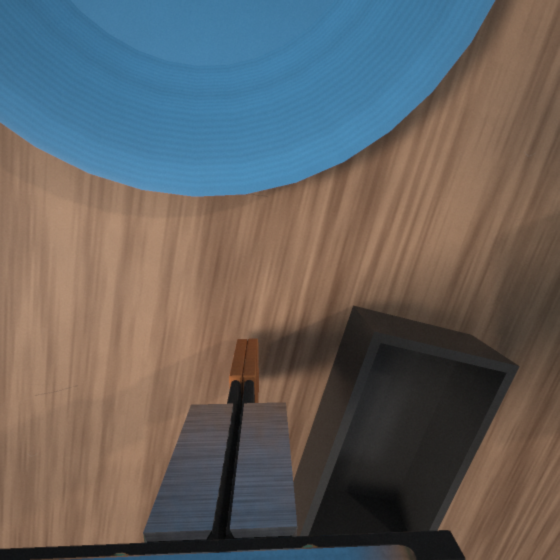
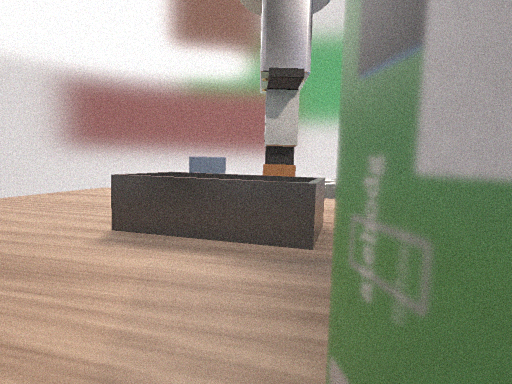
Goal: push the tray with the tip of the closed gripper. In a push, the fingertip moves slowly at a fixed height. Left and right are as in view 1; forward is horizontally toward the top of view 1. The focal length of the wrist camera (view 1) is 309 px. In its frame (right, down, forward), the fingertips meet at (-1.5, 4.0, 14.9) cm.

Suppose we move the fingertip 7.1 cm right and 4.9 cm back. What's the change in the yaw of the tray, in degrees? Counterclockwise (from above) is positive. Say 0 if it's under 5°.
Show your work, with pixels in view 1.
The push goes from (248, 362) to (384, 443).
In view 1, it goes mostly right.
The center of mass is at (384, 428). Projected to the push's height, it's at (380, 420).
The push's line passes below the center of mass.
Pushing right, below the center of mass, turns it counterclockwise.
Answer: 20
